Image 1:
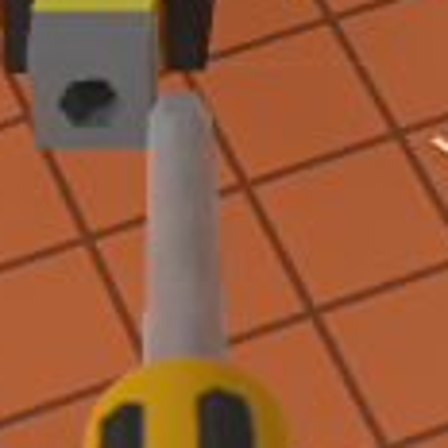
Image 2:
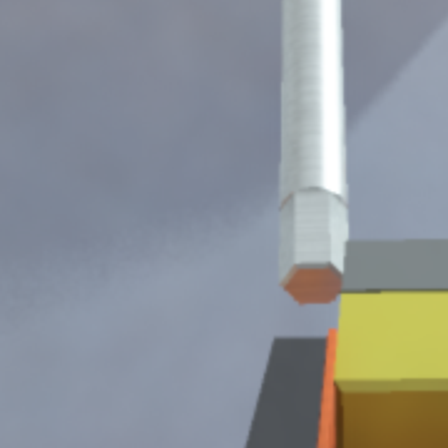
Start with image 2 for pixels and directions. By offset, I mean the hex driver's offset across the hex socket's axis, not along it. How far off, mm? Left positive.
9.7 mm
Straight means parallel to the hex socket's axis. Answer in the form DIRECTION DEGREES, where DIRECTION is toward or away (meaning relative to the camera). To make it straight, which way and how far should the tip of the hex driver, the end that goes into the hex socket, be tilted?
toward 19.5
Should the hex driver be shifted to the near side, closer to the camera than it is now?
Yes
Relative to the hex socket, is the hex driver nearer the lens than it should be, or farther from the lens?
Farther
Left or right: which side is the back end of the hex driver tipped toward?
Left
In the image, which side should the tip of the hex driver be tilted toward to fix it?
Left
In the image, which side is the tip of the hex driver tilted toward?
Right
